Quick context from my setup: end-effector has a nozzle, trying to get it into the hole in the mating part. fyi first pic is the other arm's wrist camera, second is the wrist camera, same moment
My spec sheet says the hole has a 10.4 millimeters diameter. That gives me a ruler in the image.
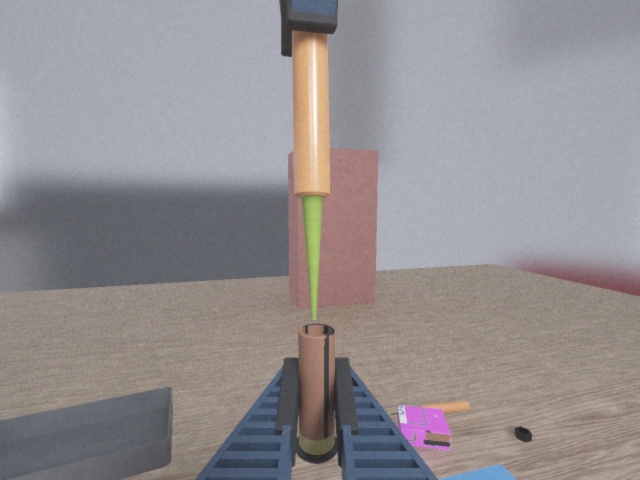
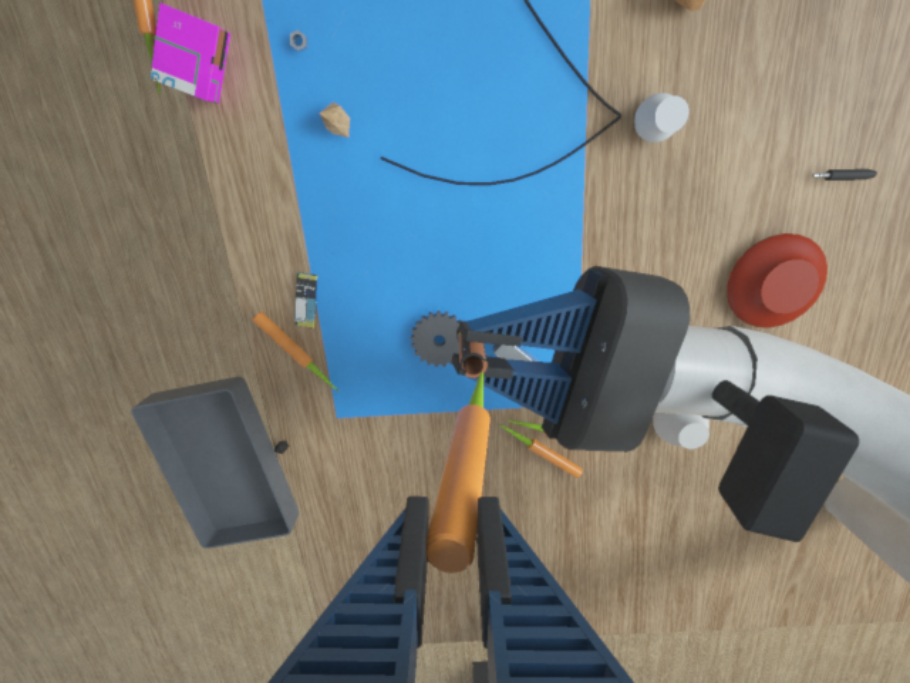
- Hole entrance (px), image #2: [473, 365]
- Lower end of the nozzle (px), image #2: [481, 373]
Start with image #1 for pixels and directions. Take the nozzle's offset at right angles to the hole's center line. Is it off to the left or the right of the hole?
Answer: left
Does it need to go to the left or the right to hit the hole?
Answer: right
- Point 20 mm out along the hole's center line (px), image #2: [474, 383]
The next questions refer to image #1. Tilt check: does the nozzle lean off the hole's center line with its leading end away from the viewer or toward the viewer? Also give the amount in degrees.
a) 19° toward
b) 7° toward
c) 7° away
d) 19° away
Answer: b
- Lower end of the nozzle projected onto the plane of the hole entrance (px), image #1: [314, 334]
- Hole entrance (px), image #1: [316, 329]
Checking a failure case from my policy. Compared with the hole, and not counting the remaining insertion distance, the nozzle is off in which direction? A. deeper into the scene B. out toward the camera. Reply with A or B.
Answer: B
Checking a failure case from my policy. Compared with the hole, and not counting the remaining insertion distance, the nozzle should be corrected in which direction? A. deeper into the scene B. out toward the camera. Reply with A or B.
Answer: A
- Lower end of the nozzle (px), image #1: [314, 319]
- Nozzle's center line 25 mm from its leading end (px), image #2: [477, 396]
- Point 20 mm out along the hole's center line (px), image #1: [316, 276]
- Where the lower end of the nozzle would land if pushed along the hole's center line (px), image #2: [481, 368]
